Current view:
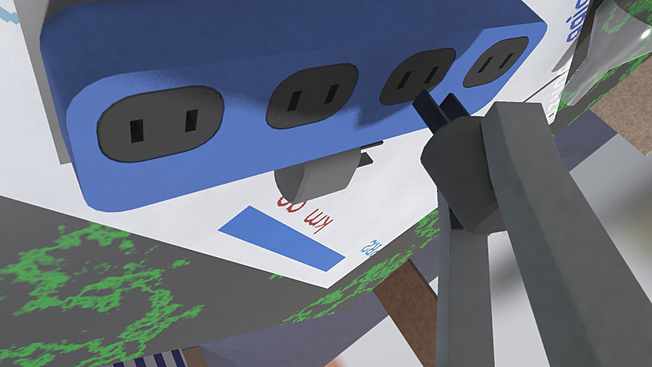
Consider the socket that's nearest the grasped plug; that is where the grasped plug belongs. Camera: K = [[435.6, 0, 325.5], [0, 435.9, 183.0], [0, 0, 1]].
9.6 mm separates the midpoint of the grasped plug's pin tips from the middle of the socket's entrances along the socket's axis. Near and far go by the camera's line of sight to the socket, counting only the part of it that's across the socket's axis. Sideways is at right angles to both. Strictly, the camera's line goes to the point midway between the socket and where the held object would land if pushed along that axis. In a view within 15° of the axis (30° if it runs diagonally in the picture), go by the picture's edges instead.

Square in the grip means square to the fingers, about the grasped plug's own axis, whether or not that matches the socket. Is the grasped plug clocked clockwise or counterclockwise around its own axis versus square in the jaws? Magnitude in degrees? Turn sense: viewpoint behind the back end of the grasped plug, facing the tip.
28° clockwise
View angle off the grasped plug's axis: 58°
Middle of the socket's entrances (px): (418, 77)

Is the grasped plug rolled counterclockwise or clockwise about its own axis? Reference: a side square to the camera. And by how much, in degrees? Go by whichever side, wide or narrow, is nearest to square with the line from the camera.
28° counterclockwise
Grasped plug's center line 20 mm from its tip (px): (465, 142)
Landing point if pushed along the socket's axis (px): (414, 77)

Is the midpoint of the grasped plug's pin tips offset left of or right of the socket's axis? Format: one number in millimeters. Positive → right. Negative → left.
-1

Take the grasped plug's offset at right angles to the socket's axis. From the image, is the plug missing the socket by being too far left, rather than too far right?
Yes

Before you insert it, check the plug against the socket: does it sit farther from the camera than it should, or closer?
Closer

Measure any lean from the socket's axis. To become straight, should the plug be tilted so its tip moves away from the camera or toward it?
It should be tilted so its tip moves toward the camera.

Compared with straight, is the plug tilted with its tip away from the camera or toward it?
It's tilted with its tip away from the camera.
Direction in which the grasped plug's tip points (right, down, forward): [-0.39, -0.78, 0.50]

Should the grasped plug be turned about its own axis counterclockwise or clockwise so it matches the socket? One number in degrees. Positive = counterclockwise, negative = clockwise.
11

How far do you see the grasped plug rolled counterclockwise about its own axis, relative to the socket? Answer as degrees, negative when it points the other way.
-11
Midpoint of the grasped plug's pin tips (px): (432, 97)

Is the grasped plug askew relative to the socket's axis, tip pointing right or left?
Right

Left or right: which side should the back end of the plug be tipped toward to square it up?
Right
